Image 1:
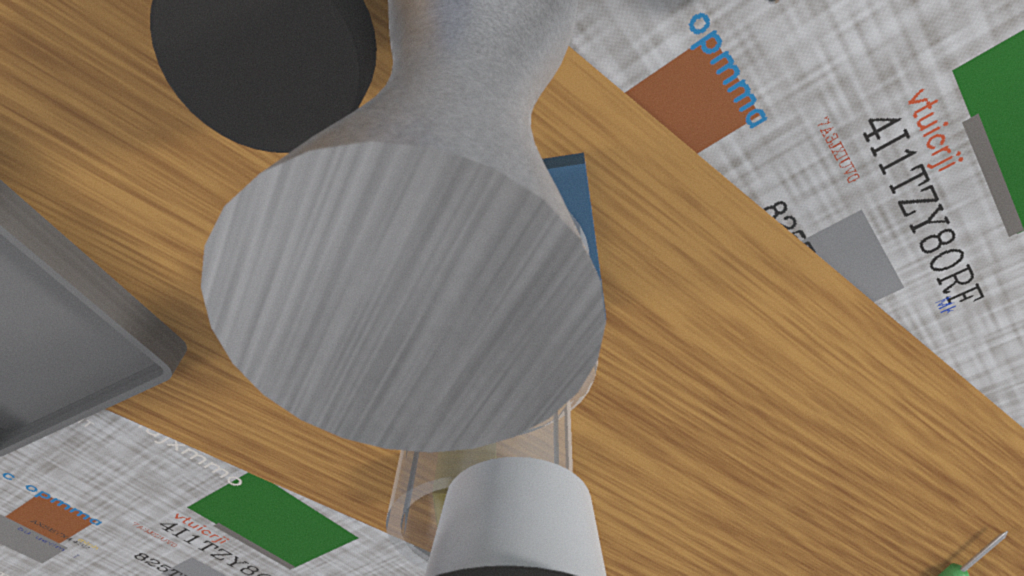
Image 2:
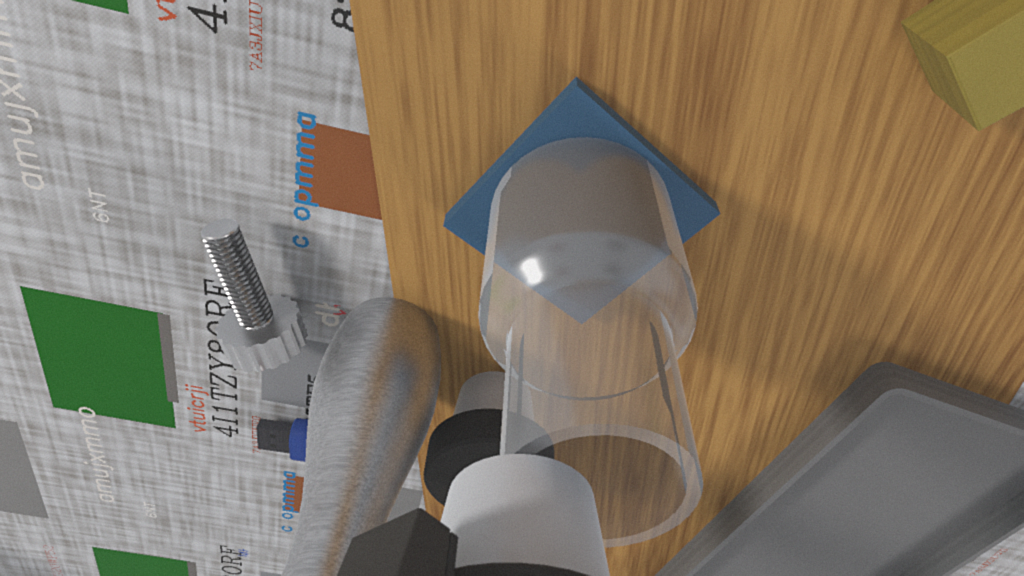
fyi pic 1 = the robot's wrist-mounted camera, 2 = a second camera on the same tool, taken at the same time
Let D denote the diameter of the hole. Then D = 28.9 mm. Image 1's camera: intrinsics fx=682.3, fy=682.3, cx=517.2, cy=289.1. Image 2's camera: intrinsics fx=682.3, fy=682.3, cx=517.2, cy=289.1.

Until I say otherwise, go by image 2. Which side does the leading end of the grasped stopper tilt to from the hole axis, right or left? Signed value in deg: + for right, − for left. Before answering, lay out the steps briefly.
Leading end at x=521, y=500
10 mm back along its center line: x=519, y=554
If it were straight, that would be at x=519, y=554
The difference has a component of 0.1 px left
At about 6.35 px/mm, that's 0.1 / 6.35 = 0.0 mm
Its tail end leans asin(0.0 / 10) = 0° that way
Answer: 0
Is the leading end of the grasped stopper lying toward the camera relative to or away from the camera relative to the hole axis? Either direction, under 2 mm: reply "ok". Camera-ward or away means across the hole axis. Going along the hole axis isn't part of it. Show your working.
Image 2: leading end at x=521, y=500, hole at x=599, y=491
Image 1: leading end at x=518, y=502, hole at x=480, y=533
Let g be the gap along the axis, d the offset away from image 2's camera, and s the offset to the right in image 2
s ≈ -13.2 mm
In image 2 it looks 0.9 mm out along the axis: 0.82 g + 0.58 d + 0.04 s = 0.9
In image 1 it looks -5.4 mm out along the axis: 0.85 g - 0.27 d + 0.45 s = -5.4
Solving: g = 1.0 mm, d = 1.1 mm
Answer: ok
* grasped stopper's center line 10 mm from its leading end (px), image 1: x=516, y=557
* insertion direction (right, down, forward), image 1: [0.03, -0.62, 0.79]
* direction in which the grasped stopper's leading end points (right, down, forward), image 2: [0.03, -0.62, 0.79]
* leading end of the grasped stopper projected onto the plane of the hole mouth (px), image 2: x=521, y=495
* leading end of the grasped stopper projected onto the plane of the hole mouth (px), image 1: x=518, y=497
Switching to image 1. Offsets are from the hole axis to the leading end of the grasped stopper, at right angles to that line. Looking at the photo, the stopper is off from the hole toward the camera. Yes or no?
Yes
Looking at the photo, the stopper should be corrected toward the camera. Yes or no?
No
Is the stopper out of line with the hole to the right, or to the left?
right
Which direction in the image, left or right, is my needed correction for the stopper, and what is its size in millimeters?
Left, 6.3 mm
